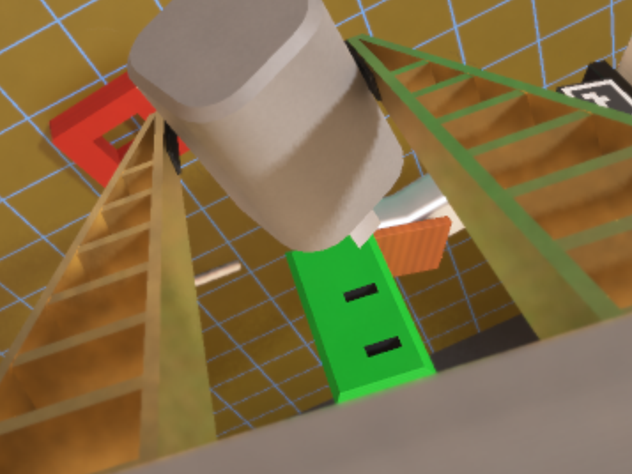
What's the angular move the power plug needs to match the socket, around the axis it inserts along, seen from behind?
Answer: 27 degrees clockwise
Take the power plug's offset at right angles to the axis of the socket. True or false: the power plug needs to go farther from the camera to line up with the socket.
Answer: False
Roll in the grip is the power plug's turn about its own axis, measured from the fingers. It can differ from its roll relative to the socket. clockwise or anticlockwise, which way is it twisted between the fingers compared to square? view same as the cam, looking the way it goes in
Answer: anticlockwise
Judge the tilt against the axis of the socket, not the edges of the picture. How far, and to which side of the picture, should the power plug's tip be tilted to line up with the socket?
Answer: 9° to the left
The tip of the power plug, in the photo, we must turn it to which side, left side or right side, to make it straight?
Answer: left
